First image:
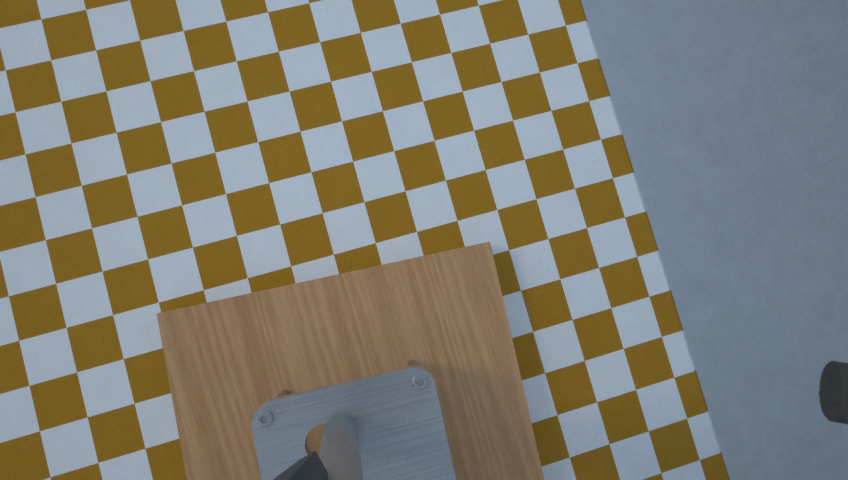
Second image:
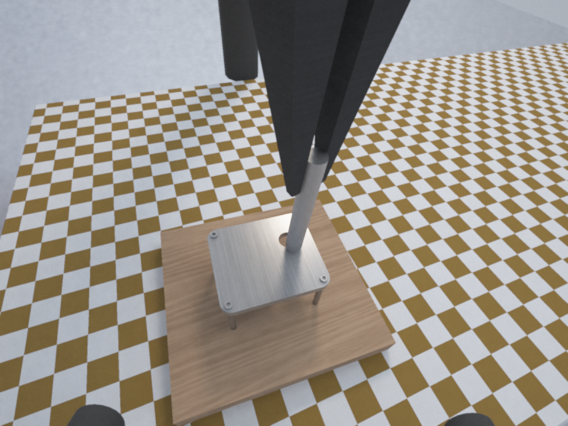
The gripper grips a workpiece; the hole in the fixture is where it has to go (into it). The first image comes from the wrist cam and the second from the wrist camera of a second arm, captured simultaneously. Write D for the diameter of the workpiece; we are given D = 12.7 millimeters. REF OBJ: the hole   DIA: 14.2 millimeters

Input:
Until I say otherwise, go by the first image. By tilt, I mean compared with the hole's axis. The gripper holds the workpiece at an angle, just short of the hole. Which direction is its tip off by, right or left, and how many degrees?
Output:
Left, 3.0 degrees
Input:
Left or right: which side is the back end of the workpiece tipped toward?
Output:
Right
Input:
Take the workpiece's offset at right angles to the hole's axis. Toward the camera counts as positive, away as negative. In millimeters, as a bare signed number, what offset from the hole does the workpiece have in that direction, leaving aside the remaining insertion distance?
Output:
5.6
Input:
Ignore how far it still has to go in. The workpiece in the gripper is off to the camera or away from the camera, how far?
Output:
To the camera, 5.6 mm.
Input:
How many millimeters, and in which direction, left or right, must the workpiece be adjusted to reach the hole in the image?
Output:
4.6 mm, left
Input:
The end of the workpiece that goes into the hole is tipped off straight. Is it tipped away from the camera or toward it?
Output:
away
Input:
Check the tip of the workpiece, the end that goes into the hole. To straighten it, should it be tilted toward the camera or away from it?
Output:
Toward the camera
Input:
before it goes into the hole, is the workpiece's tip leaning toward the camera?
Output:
no
